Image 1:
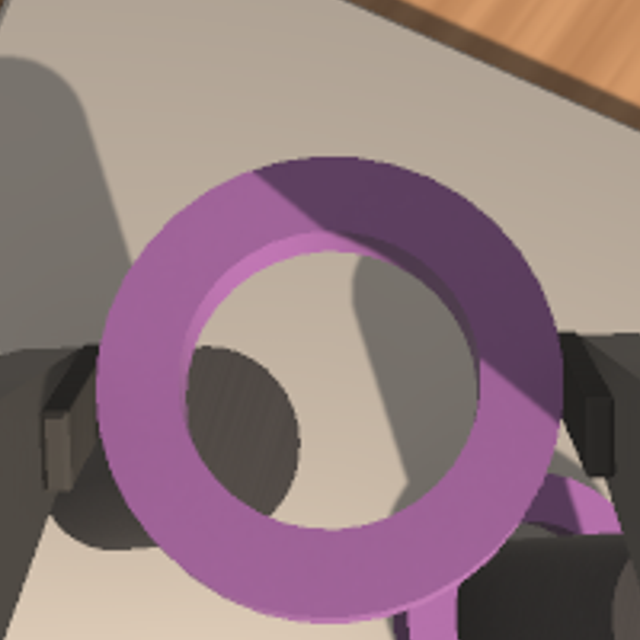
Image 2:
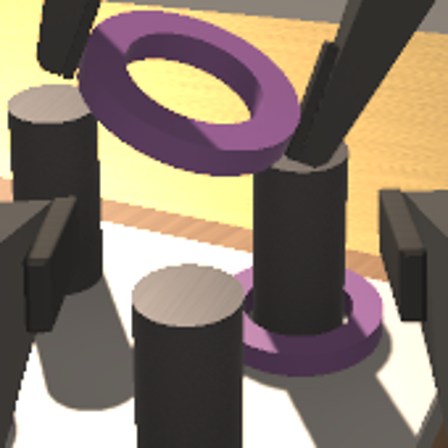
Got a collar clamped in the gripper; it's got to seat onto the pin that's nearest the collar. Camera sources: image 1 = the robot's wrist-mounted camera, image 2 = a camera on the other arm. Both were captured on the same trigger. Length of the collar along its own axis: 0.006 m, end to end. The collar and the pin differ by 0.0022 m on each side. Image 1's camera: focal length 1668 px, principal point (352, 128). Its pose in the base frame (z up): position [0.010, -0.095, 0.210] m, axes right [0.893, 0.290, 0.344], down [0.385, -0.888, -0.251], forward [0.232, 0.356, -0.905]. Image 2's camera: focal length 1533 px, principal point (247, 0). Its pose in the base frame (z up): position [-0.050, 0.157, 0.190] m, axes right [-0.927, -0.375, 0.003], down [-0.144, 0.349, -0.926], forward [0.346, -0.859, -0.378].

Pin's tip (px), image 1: (208, 442)
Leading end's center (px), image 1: (331, 390)
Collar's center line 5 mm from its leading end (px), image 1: (329, 377)
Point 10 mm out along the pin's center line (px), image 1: (234, 434)
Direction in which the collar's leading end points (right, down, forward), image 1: [0.01, 0.37, 0.93]
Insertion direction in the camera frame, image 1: [-0.34, 0.25, 0.91]
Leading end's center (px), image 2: (183, 103)
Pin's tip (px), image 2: (187, 294)
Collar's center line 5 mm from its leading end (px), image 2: (193, 81)
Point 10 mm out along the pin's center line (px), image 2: (187, 247)
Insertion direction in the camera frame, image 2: [0.00, 0.93, 0.38]
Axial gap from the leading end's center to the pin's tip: 40.1 mm
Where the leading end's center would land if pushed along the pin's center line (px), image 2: (186, 297)
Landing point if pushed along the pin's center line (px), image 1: (209, 430)

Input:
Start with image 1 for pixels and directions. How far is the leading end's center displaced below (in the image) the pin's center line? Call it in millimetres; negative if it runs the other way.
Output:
-1.2

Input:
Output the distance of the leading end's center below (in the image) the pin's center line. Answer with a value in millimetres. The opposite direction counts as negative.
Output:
-1.2

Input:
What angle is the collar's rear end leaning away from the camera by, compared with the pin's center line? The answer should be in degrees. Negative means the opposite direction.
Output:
-18

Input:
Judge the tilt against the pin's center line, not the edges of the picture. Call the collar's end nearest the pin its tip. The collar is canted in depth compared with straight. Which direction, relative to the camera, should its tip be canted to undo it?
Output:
Toward the camera

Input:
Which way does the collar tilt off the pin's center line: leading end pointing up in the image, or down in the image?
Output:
Down

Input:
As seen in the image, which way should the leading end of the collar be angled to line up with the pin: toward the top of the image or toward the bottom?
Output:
top
